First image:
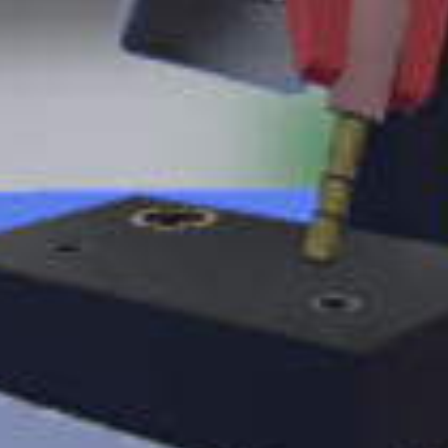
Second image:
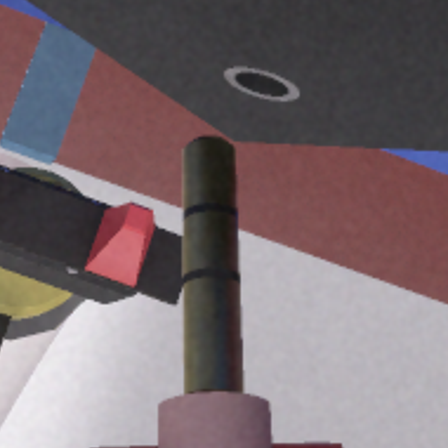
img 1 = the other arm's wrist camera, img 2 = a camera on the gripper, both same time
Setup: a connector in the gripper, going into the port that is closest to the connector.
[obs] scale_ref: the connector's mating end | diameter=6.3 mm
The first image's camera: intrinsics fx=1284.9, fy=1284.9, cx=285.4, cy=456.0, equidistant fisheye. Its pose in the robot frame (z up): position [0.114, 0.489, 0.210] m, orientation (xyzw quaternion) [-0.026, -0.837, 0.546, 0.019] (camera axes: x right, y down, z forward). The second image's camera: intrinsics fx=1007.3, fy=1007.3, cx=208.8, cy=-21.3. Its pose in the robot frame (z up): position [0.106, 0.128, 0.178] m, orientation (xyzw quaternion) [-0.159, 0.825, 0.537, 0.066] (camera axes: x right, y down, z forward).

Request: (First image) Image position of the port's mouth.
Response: [335, 303]
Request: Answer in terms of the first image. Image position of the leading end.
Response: [316, 262]
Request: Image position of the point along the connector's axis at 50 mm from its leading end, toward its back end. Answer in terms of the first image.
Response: [377, 19]
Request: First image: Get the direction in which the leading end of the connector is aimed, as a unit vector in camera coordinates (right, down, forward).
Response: [-0.24, 0.96, 0.15]
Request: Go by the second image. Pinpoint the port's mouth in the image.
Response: [261, 84]
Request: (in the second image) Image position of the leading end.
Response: [209, 143]
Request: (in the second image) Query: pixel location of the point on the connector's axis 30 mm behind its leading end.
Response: [214, 406]
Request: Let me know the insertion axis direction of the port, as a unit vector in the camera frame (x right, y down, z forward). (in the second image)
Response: [0.28, -0.87, 0.41]
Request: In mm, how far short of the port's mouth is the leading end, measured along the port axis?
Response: 8.9 mm
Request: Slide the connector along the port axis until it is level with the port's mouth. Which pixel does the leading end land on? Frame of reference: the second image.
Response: [229, 77]
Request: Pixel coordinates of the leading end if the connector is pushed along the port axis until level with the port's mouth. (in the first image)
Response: [316, 306]
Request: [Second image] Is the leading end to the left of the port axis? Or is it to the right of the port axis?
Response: left
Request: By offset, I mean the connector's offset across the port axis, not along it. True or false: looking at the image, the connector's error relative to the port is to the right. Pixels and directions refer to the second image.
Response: False
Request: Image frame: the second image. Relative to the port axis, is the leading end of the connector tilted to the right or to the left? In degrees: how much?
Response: left, 16°
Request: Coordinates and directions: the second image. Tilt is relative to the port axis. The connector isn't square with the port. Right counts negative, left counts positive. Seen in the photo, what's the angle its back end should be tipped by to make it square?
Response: 16°
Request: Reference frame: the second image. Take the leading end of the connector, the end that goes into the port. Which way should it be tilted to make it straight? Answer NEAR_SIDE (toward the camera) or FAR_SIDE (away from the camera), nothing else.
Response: NEAR_SIDE
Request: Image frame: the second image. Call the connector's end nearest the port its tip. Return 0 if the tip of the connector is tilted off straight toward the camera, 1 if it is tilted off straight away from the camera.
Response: 1
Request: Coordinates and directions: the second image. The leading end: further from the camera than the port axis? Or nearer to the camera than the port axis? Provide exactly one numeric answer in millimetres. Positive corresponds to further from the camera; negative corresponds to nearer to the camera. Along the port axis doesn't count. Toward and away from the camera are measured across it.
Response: 0.9
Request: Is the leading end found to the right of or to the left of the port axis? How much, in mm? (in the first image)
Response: left, 3.8 mm
